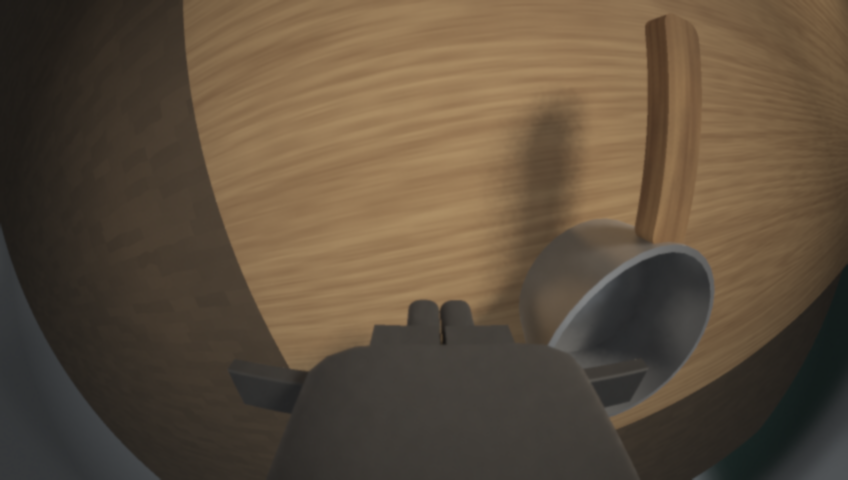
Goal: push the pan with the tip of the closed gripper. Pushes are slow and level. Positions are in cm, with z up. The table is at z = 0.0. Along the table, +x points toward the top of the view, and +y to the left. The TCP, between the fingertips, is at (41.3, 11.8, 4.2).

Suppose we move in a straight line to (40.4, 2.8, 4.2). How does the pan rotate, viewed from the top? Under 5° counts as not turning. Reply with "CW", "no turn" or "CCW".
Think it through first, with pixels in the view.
The push goes from (439, 308) to (616, 314).
In the view, it goes mostly right.
The center of mass is at (610, 302). Projected to the push's height, it's at (626, 319).
The push's line passes through the center of mass.
Pushing right, through the center of mass, slides it with almost no turn.
Answer: no turn

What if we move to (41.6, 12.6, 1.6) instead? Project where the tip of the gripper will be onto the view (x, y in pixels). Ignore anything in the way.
(421, 275)

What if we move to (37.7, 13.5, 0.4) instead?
(406, 324)

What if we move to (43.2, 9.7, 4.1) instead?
(493, 266)

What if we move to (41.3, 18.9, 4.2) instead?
(283, 303)

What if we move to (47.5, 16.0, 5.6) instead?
(313, 165)

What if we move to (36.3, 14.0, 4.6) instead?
(393, 393)

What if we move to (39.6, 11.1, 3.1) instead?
(451, 326)
